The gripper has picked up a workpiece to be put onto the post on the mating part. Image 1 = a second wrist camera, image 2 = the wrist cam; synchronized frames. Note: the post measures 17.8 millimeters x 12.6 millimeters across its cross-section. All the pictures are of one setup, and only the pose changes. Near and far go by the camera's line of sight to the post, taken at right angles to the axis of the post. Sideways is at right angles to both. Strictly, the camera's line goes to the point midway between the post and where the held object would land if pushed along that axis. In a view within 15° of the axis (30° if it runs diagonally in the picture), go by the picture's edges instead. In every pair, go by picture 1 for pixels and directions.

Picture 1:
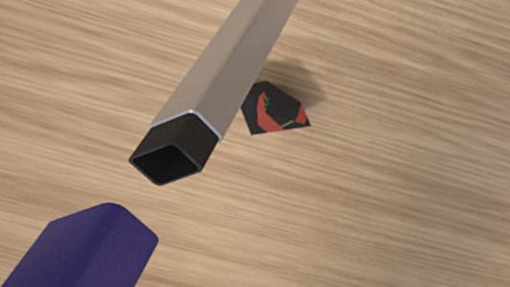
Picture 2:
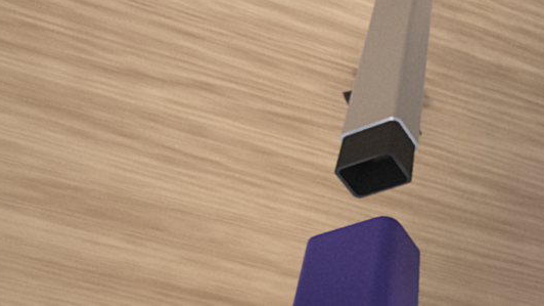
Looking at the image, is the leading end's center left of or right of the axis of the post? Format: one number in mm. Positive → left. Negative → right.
3
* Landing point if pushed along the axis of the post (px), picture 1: (164, 142)
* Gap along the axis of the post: 28 mm

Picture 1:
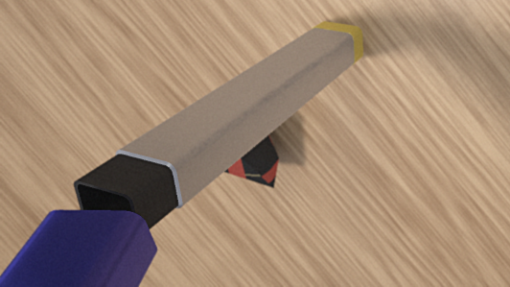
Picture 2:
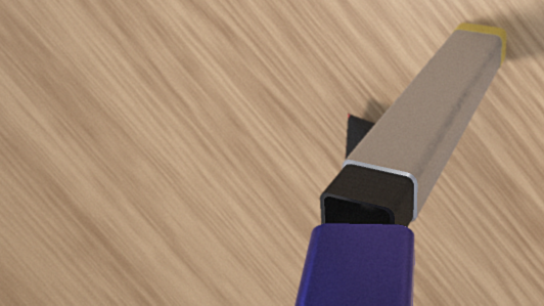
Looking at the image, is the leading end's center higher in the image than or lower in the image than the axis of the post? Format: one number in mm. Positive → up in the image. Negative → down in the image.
-4
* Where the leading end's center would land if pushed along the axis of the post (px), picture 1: (121, 220)
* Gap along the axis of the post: 4 mm

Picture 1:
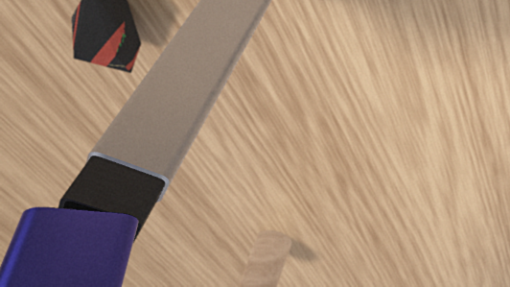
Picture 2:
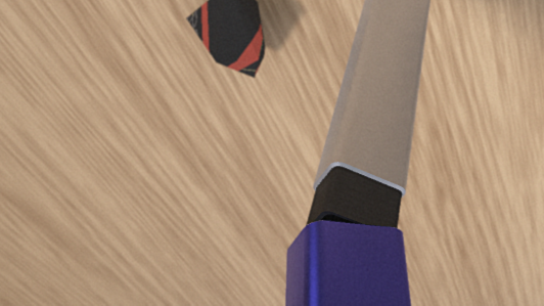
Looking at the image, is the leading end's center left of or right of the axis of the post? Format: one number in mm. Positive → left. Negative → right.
3
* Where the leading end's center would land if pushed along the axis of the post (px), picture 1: (91, 210)
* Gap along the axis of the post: 4 mm

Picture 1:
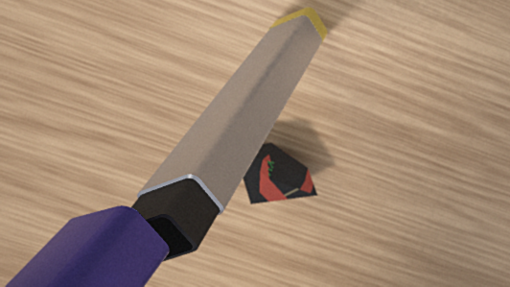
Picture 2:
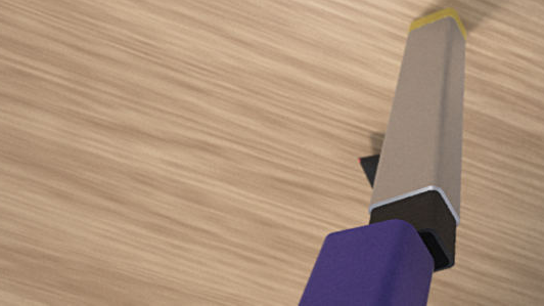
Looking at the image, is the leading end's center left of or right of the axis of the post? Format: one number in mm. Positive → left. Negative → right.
7
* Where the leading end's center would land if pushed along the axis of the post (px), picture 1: (124, 229)
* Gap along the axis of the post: 2 mm

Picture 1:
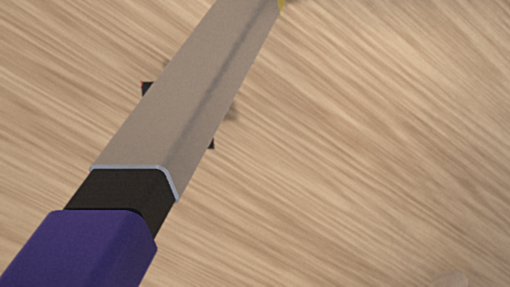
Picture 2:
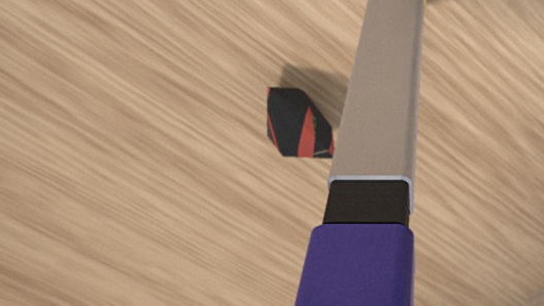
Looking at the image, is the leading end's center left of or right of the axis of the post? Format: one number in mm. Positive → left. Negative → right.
0
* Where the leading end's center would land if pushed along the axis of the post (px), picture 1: (108, 226)
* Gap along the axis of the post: 2 mm

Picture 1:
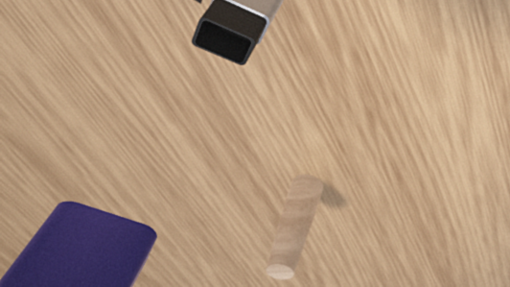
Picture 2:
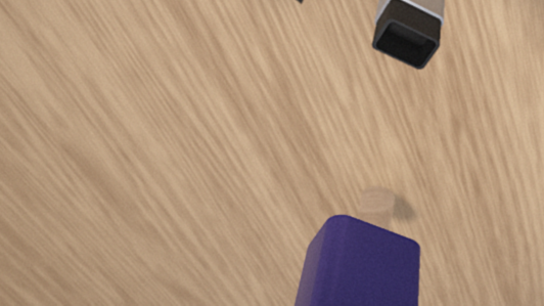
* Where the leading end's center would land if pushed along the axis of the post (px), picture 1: (216, 57)
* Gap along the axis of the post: 64 mm
